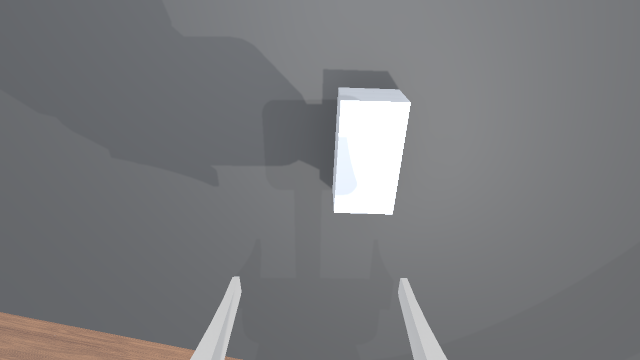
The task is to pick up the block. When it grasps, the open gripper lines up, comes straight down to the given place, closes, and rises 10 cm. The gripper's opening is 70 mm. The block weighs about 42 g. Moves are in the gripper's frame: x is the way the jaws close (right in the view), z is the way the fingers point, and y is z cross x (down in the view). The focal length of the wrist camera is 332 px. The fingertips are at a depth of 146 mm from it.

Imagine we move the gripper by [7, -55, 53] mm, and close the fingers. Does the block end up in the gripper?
Yes
